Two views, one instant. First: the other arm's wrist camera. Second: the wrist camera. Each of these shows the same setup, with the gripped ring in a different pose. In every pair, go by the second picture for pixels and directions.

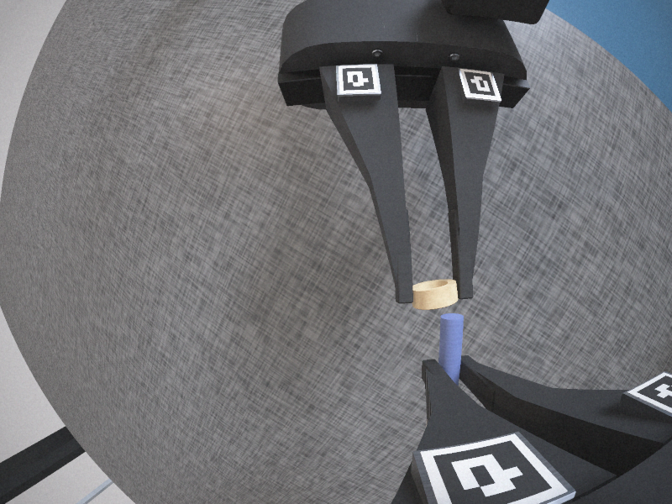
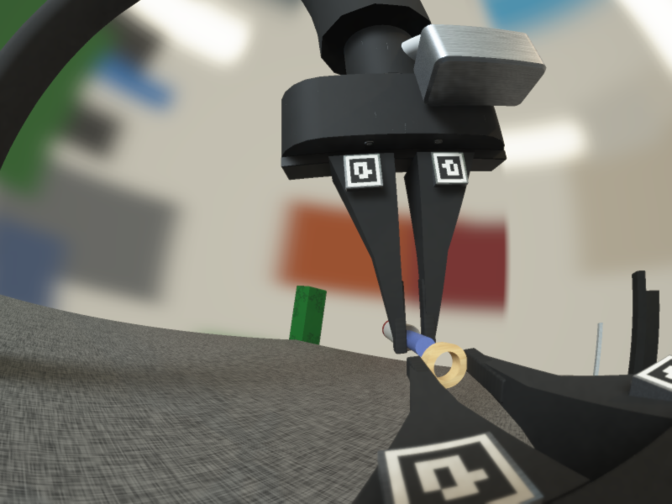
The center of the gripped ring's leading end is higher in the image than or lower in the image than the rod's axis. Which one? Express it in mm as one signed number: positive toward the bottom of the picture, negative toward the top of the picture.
6.8
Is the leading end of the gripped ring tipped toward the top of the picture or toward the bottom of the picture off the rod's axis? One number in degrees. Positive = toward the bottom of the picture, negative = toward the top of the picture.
1
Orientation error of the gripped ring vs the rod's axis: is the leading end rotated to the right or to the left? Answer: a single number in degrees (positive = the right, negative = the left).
-8
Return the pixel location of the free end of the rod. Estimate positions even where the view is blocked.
(425, 347)
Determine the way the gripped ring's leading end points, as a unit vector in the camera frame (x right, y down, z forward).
[-0.09, 0.19, 0.98]

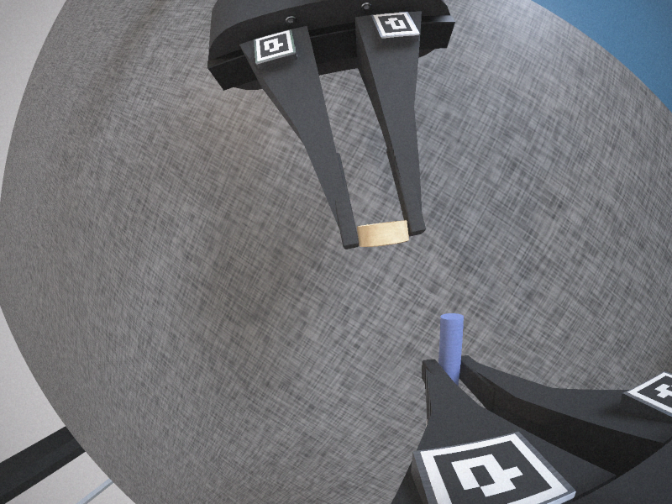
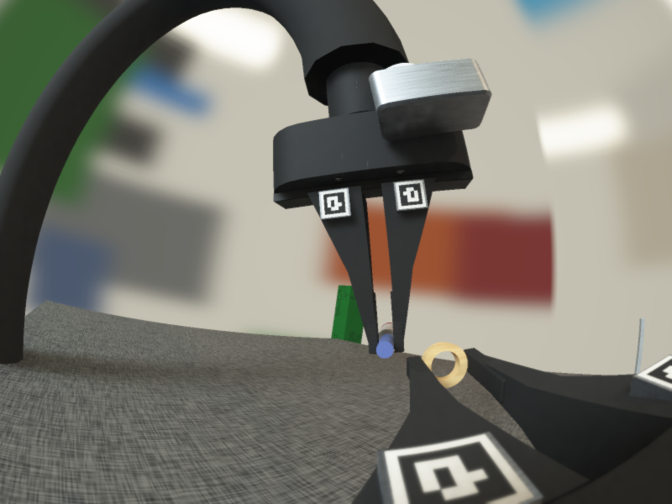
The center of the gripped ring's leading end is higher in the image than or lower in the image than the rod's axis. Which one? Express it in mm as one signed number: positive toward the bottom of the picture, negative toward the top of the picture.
1.9
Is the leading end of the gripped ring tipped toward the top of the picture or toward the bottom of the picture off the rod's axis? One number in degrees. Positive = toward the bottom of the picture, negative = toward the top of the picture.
3
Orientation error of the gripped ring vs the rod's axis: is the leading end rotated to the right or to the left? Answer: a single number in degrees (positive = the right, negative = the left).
-5
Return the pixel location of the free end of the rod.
(384, 350)
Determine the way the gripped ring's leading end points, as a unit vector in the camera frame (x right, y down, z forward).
[0.12, 0.23, 0.97]
